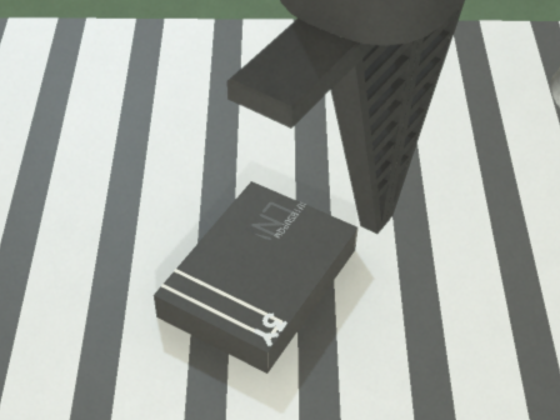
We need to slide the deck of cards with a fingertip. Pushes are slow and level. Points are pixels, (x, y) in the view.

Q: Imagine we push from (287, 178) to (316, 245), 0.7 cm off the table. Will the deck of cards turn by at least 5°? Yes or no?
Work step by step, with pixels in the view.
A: In the view, it goes mostly down.
The center of mass is at (258, 271).
The push's line passes right of the center of mass.
Pushing down, right of the center of mass, turns it clockwise.
Answer: Yes
